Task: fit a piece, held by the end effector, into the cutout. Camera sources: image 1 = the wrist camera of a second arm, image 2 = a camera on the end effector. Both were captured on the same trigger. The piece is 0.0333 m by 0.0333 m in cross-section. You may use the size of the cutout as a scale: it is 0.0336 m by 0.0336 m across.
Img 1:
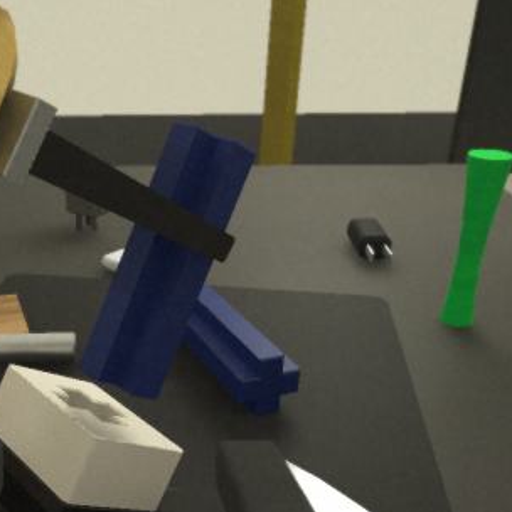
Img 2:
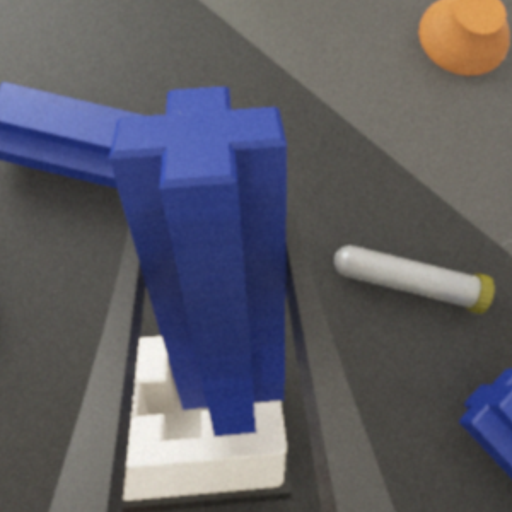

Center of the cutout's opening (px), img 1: (91, 404)
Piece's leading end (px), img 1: (117, 382)
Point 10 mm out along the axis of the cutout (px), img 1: (100, 383)
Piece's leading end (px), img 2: (232, 388)
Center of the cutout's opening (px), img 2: (183, 394)
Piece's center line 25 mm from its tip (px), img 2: (227, 347)
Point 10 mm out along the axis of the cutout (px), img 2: (180, 379)
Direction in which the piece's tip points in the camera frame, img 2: [0.03, 0.71, 0.71]
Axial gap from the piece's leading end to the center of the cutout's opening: 17 mm
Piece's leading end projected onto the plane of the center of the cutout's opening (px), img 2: (234, 413)
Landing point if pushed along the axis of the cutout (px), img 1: (100, 421)
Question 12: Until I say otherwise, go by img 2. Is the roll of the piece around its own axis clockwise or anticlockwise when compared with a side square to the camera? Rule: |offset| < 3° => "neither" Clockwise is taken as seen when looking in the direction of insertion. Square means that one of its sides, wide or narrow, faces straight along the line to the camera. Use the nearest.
Clockwise
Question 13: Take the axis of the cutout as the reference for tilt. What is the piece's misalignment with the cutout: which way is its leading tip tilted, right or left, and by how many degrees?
Right, 2 degrees
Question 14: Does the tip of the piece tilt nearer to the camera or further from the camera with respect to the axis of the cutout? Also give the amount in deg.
1° further
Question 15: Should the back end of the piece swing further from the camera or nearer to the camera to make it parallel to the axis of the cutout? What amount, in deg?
1° further
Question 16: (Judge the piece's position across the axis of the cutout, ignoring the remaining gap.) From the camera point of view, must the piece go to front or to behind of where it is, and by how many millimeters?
To behind, 11 mm
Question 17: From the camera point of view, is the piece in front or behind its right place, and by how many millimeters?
In front, 11 mm
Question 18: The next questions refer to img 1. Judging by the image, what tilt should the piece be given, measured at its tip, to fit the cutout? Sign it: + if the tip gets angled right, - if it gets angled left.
-3°
